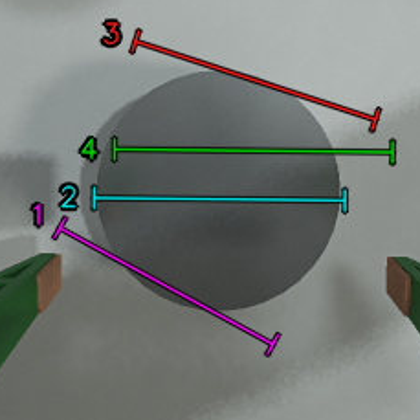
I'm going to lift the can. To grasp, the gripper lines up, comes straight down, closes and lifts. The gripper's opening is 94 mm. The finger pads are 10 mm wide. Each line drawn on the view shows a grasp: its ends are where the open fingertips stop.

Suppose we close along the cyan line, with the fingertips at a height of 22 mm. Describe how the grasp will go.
It's held firmly, and lifts cleanly.
